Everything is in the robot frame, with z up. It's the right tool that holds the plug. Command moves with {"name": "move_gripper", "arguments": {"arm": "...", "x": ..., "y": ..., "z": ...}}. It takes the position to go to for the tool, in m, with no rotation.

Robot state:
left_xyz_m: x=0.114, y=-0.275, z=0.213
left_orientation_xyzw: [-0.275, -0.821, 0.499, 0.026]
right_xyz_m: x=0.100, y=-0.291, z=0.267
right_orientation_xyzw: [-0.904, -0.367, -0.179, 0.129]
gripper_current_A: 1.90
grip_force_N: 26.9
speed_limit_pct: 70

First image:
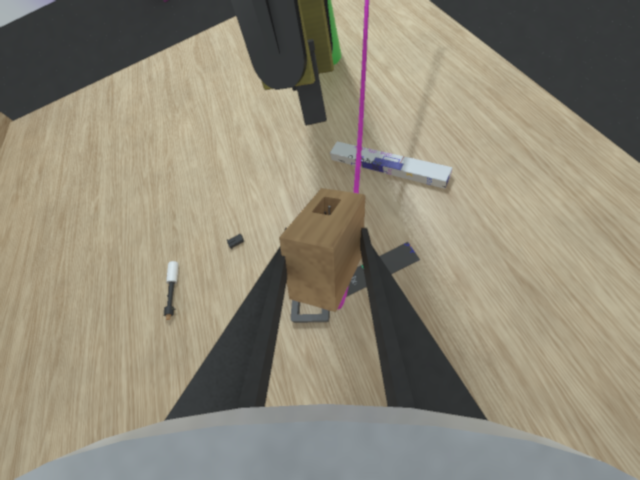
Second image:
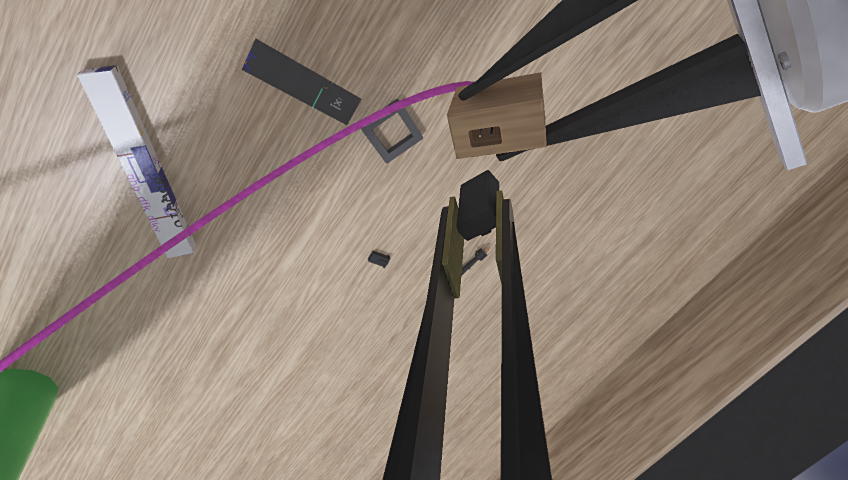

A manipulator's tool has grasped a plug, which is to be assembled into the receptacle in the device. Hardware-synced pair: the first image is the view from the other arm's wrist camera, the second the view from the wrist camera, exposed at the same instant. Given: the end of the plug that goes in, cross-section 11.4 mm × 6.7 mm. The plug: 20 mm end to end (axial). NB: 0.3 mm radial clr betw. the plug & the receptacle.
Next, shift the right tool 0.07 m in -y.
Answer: {"name": "move_gripper", "arguments": {"arm": "right", "x": 0.100, "y": -0.361, "z": 0.267}}
